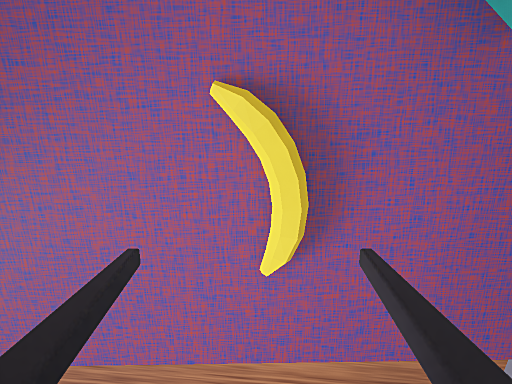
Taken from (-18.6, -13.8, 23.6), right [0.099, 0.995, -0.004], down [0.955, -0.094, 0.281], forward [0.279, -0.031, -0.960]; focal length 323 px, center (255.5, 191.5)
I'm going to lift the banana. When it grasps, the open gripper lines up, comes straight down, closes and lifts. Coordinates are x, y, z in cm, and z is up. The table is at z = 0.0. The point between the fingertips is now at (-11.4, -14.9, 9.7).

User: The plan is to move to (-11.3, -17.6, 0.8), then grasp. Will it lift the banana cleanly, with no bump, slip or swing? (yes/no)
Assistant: no

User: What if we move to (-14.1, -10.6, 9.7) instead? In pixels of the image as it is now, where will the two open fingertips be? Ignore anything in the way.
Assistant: (223, 193) and (456, 193)

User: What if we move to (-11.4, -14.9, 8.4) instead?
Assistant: (148, 244) and (351, 244)
